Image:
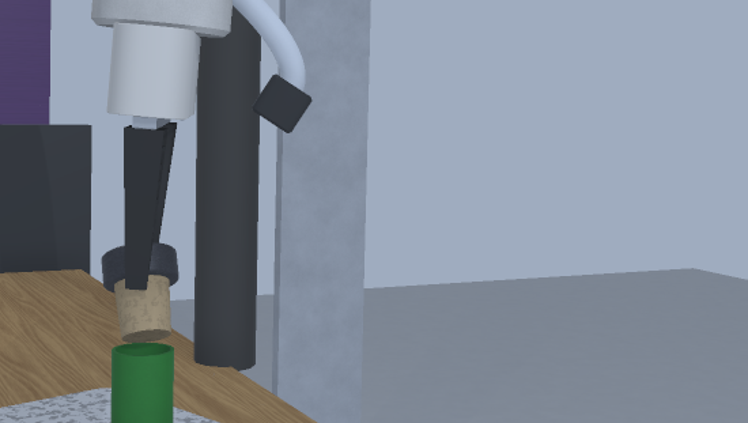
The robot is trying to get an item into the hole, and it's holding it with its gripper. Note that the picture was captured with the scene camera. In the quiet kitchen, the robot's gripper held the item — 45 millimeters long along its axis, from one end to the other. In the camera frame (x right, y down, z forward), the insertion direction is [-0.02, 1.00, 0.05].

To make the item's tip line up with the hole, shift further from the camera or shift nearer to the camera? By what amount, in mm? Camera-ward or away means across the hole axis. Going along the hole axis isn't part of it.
Can't tell exactly from this view: somewhere between 1 mm nearer and 12 mm further. I'd look again from closer, or from another side.
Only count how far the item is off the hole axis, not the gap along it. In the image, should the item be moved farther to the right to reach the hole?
No
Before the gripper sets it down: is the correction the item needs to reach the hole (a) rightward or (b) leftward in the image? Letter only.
b
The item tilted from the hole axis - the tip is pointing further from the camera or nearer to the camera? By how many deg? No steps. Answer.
nearer, 26.6 degrees
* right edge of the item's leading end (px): [171, 333]
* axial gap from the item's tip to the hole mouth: 7 mm
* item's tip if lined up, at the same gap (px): [143, 336]
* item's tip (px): [146, 336]
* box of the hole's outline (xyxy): [115, 343, 170, 355]
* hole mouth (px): [143, 349]
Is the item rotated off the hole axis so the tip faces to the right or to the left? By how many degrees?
right, 5.9 degrees
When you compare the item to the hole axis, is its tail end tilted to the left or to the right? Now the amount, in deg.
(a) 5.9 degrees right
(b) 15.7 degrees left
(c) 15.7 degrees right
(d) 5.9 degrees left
d
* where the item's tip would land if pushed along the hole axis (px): [146, 349]
